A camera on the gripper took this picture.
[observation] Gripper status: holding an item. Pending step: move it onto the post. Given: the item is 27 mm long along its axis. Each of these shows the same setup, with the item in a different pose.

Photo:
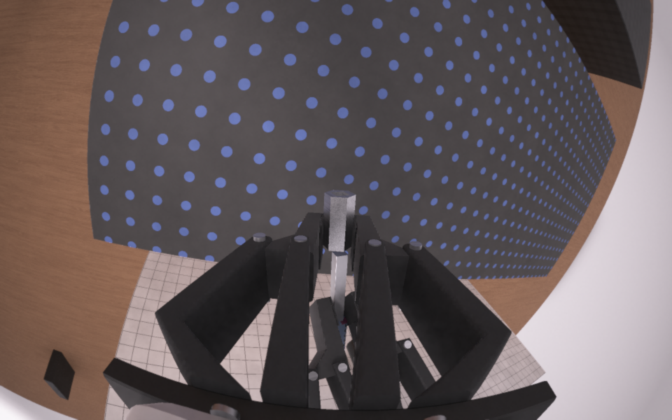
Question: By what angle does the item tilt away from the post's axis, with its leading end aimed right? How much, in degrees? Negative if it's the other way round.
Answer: 0
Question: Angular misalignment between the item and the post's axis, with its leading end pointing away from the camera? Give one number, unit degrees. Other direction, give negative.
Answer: -1
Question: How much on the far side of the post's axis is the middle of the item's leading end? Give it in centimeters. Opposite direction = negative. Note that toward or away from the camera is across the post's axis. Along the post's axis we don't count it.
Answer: -0.08
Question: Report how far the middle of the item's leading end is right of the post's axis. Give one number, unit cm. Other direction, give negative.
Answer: -0.16
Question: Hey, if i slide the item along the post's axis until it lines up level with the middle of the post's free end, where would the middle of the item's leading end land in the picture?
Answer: (336, 253)
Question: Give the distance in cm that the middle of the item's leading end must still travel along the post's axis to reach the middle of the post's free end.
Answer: 0.43 cm

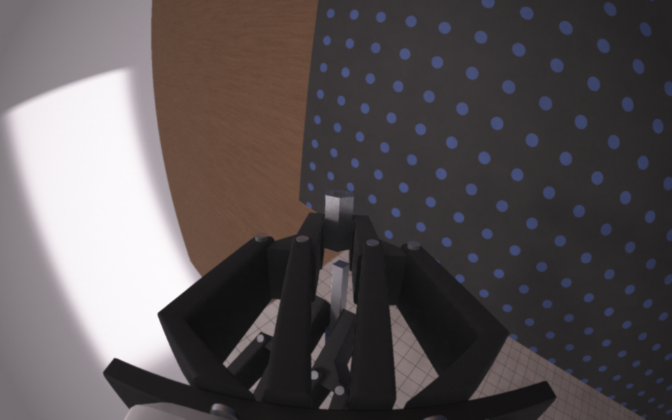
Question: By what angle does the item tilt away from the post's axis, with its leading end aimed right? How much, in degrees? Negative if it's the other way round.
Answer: 0
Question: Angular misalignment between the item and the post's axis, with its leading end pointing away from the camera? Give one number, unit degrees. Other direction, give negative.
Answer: 0
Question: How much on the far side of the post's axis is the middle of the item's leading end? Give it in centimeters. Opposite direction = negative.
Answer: +0.30
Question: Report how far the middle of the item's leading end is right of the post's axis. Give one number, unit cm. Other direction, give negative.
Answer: -0.25
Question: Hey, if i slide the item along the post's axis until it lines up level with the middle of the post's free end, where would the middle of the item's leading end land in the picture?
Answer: (336, 260)
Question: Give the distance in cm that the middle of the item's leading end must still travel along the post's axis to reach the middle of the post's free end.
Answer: 0.84 cm

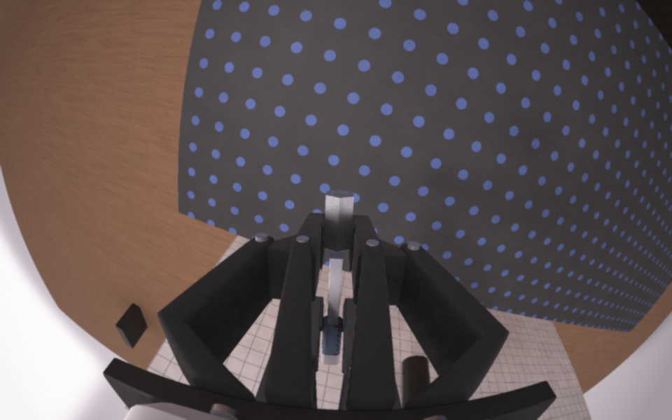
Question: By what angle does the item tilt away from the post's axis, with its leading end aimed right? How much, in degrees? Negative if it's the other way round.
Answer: 0
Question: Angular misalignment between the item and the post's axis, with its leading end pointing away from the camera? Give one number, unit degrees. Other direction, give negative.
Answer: 0
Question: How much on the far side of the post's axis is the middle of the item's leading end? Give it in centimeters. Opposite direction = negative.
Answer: 0.00
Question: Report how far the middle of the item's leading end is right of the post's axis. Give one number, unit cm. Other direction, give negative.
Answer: 0.00
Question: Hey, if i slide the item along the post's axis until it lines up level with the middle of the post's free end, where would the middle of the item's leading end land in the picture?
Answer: (336, 255)
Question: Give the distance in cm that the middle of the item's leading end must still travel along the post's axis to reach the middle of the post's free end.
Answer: 0.56 cm

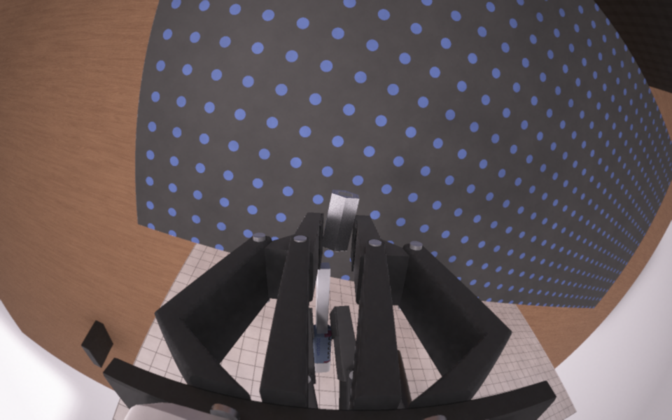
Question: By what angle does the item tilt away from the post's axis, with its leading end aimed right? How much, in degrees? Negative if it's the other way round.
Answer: -8
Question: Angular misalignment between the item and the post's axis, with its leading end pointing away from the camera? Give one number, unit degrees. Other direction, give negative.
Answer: -1
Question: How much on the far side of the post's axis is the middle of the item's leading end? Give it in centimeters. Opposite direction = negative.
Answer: +0.40
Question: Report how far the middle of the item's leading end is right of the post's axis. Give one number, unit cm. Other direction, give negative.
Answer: +0.50
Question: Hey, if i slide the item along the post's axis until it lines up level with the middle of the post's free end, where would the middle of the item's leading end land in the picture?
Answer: (333, 262)
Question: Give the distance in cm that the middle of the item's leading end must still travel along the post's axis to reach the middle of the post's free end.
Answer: 0.95 cm

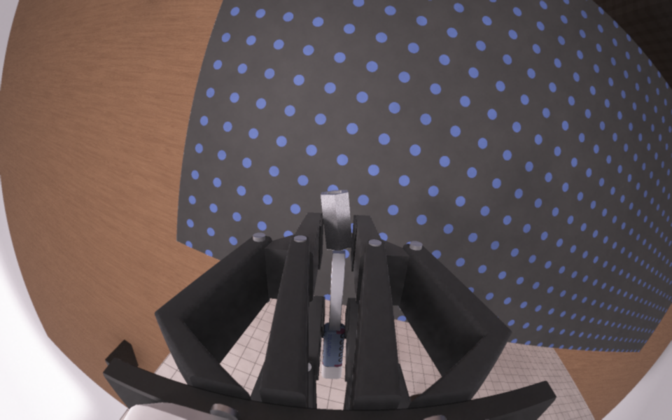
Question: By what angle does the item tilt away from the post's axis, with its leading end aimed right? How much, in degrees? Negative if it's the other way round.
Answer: +8
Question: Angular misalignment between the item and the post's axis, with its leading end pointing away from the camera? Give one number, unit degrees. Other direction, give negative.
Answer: +5
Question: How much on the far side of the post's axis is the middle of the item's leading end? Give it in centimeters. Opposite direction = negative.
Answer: +0.01
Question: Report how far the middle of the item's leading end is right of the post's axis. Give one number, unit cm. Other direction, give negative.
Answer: 0.00
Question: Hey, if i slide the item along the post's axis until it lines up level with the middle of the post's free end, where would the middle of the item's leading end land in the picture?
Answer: (339, 251)
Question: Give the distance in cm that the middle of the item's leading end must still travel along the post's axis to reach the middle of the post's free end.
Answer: 0.30 cm

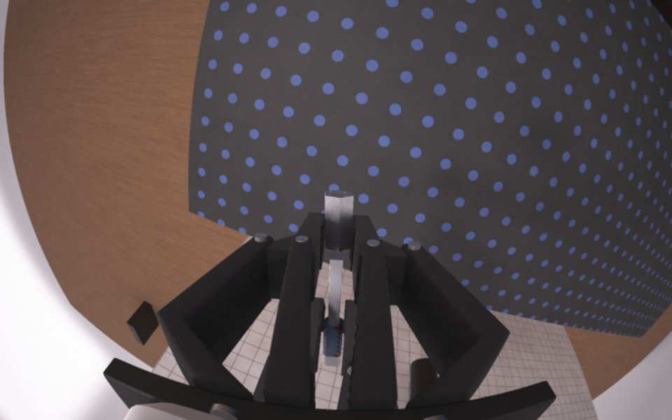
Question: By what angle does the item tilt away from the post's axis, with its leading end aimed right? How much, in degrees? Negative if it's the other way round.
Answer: +1
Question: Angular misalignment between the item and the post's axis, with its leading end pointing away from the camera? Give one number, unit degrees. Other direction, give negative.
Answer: 0
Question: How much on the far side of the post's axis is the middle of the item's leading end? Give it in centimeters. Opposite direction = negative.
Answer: +0.12
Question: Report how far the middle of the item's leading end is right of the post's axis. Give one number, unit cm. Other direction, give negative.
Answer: +0.01
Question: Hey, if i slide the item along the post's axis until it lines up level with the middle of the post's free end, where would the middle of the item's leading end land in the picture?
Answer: (337, 255)
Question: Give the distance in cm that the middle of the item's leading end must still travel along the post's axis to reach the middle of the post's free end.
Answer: 0.56 cm

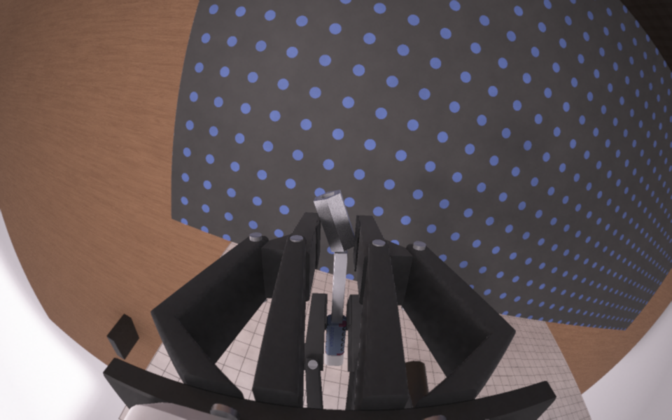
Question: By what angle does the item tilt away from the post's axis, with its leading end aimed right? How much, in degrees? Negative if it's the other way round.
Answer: +20
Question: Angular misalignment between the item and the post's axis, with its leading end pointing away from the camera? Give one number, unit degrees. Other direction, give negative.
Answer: +1
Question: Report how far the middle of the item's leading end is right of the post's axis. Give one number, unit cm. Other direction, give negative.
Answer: +0.13
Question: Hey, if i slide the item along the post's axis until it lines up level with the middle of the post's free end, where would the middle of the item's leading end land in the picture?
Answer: (343, 251)
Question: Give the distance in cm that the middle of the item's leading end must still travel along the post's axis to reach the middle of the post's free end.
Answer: 0.29 cm

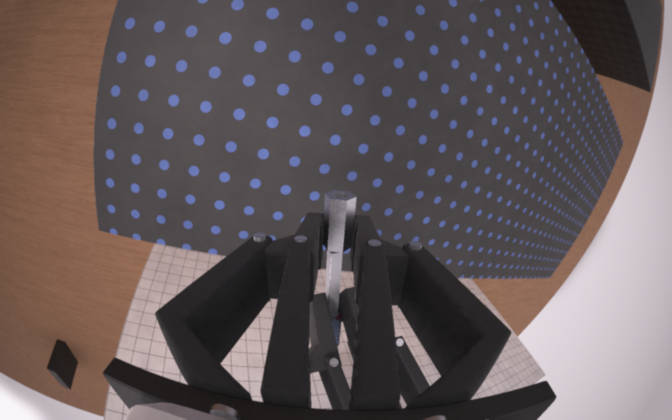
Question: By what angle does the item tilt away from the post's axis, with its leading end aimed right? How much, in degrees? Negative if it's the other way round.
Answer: -1
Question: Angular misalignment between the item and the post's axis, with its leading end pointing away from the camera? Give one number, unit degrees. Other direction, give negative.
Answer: +3
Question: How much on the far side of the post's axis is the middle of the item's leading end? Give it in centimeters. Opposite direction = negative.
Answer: -0.34
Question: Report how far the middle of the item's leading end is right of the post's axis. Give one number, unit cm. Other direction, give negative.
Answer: +0.09
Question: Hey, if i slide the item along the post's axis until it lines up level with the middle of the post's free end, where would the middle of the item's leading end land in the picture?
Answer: (336, 253)
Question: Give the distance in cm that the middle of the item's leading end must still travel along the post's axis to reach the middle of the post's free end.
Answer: 0.44 cm
